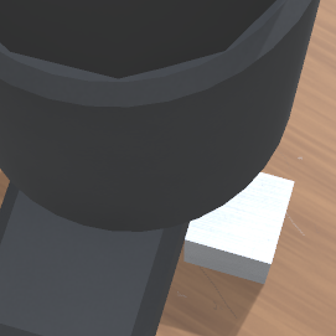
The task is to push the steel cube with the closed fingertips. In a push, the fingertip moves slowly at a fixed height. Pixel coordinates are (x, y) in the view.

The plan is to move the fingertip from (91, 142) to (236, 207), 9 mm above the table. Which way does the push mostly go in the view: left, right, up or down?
right

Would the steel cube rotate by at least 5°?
Yes
